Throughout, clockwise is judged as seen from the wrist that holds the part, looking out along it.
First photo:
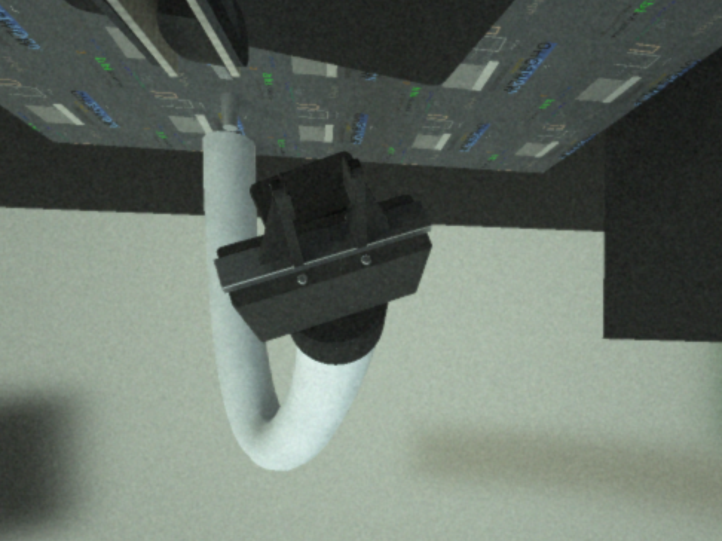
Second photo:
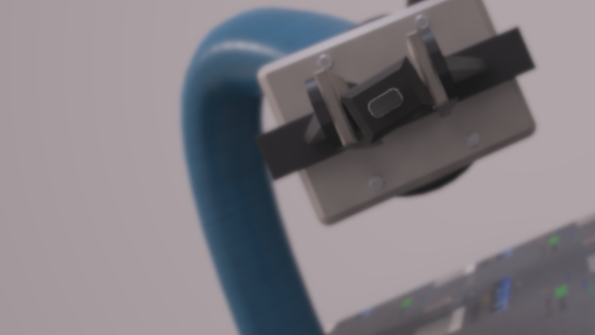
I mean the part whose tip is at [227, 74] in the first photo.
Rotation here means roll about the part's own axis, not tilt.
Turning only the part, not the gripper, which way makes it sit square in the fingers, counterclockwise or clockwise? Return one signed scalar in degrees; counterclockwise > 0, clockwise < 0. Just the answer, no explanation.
9
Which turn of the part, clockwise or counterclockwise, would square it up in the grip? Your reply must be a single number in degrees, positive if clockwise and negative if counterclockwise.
-9
